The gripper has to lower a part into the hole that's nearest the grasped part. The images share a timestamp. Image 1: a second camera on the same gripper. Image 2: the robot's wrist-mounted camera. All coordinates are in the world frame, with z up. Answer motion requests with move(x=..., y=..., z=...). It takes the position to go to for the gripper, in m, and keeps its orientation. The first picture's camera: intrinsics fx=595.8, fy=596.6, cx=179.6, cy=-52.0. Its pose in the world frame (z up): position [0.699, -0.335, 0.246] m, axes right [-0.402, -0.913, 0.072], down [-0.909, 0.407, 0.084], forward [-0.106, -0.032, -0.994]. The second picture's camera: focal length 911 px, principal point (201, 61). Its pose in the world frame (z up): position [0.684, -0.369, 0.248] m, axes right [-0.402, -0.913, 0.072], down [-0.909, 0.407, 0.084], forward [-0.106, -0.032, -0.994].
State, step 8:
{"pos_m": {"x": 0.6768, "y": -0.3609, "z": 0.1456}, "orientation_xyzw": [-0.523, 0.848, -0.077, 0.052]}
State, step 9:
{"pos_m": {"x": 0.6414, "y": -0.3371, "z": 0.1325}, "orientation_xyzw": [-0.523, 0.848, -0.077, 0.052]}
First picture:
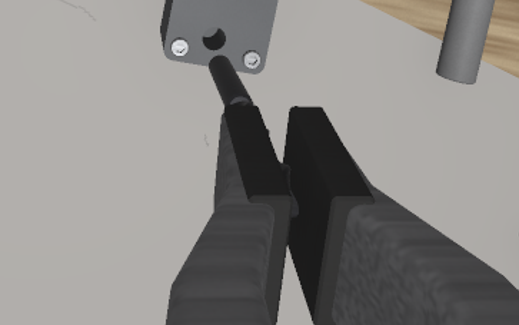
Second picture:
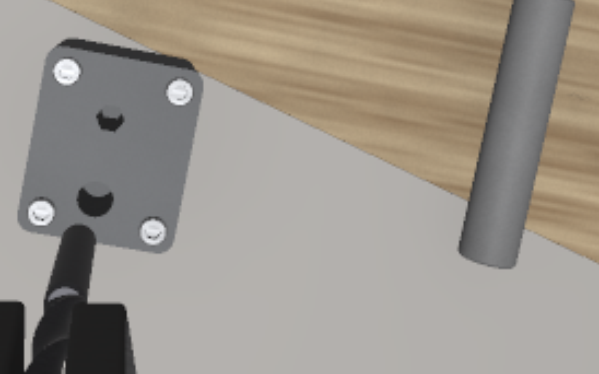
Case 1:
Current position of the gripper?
{"x": 0.6414, "y": -0.3371, "z": 0.1325}
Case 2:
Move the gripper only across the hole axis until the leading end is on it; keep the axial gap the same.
move(x=0.6420, y=-0.3396, z=0.1325)
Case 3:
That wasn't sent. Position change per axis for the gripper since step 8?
{"x": -0.0354, "y": 0.0238, "z": -0.0131}
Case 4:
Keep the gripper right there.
move(x=0.6414, y=-0.3371, z=0.1325)
